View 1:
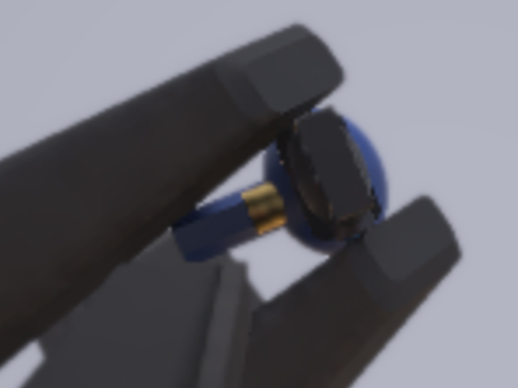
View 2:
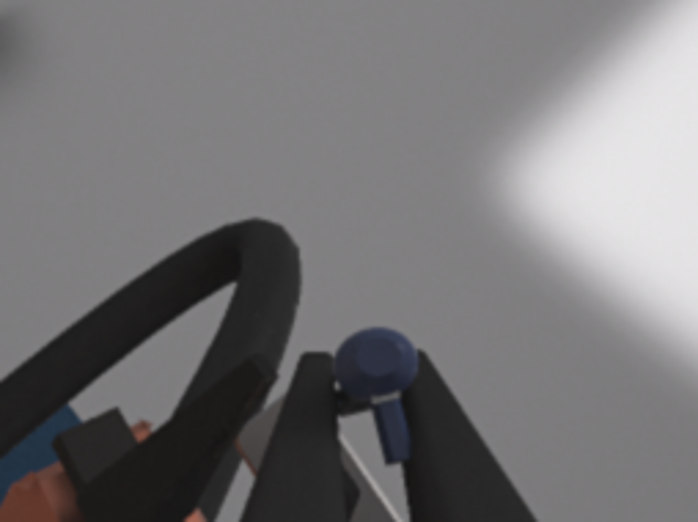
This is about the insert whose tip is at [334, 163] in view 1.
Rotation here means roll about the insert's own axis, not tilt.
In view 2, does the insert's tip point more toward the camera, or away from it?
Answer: Away
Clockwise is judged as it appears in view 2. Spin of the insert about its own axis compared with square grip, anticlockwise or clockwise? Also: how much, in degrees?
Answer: Anticlockwise, 12°
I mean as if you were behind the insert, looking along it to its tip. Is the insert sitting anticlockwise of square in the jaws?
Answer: Yes
